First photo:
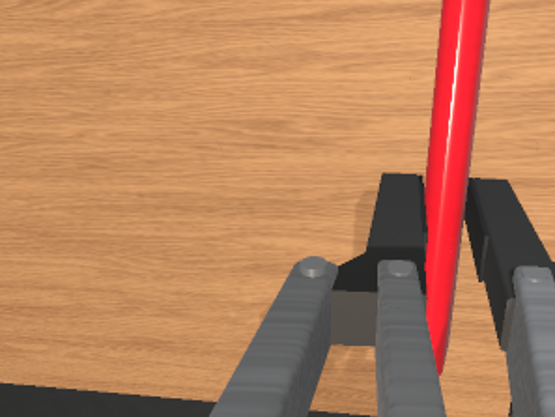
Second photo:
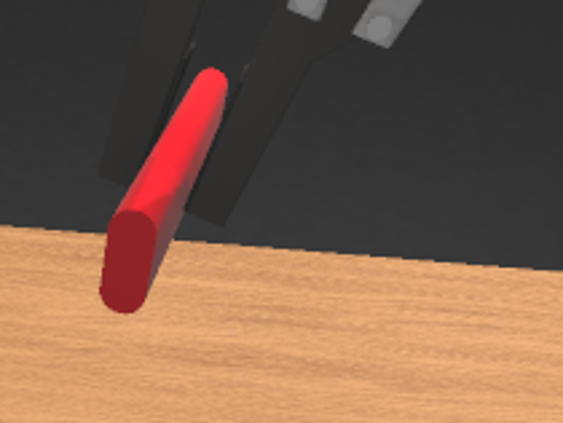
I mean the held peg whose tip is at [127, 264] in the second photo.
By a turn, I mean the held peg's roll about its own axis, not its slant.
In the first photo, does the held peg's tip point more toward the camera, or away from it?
away
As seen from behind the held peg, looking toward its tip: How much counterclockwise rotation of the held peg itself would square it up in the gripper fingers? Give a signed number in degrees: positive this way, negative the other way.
12
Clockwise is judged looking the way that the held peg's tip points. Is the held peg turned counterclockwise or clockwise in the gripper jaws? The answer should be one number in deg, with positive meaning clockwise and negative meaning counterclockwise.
12
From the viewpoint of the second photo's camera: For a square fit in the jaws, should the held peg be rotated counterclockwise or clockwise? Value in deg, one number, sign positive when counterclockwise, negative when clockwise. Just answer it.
-12
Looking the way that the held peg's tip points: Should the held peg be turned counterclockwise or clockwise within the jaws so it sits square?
counterclockwise
